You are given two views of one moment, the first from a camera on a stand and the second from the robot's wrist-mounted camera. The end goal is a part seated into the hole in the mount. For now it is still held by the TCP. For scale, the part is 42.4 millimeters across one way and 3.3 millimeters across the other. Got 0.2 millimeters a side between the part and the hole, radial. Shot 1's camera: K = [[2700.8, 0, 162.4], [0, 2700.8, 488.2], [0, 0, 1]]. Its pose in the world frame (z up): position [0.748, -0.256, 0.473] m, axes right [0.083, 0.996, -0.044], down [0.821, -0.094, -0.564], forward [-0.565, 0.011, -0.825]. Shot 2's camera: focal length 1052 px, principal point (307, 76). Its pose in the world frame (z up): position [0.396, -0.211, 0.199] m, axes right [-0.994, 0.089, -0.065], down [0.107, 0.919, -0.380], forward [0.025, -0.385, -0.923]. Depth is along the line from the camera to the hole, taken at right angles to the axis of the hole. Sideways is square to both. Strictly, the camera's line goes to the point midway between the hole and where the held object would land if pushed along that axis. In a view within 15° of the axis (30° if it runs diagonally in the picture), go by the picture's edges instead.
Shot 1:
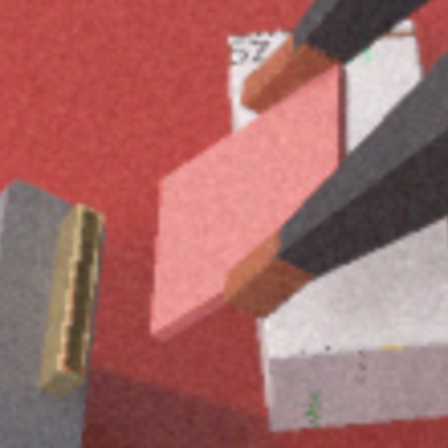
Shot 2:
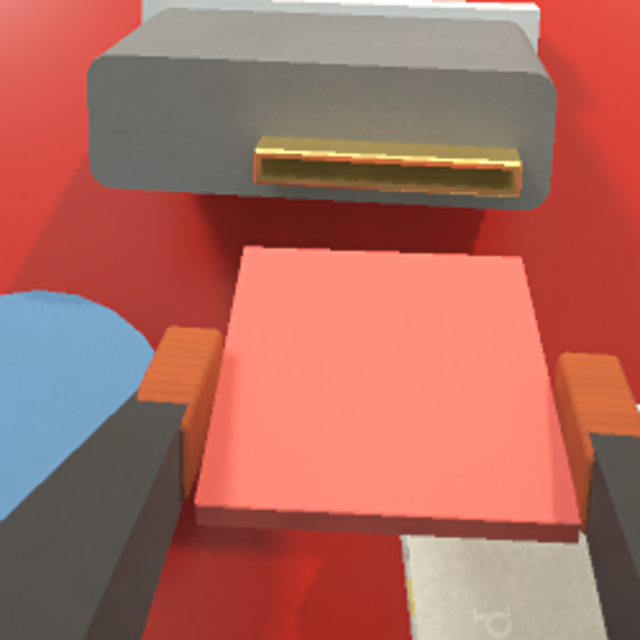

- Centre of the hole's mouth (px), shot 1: (82, 289)
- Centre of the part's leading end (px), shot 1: (161, 259)
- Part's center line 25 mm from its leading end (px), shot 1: (247, 205)
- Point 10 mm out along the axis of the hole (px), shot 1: (107, 266)
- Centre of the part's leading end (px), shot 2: (381, 260)
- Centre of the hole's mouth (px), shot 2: (385, 173)
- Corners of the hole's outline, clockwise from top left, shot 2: (261, 157), (513, 170), (512, 190), (261, 177)
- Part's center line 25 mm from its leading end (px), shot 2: (383, 367)
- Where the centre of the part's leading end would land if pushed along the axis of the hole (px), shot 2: (384, 216)
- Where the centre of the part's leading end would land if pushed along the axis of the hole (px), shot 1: (112, 303)
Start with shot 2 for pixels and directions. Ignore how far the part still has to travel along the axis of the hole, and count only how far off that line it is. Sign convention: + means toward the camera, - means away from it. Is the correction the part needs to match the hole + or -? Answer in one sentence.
The correction is +.
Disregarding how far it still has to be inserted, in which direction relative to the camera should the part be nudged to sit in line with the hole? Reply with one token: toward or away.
toward
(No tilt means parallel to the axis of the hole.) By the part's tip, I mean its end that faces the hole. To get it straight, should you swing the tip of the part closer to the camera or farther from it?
farther
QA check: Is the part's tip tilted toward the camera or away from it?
The tip is tilted 11° toward the camera.
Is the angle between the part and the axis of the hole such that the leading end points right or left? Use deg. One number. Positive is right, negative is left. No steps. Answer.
-3
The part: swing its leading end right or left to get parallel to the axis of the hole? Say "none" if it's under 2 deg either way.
Right
